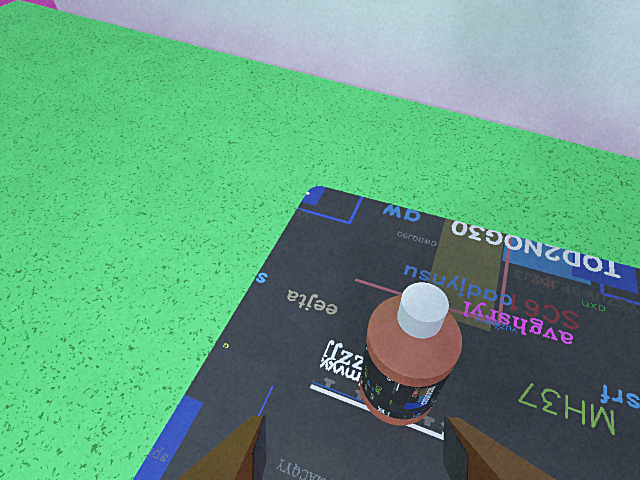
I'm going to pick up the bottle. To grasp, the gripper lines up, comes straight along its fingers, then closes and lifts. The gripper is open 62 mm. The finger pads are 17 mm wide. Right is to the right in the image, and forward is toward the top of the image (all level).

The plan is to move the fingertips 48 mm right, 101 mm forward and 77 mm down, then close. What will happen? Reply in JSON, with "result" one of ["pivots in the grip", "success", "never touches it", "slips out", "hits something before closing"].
{"result": "success"}
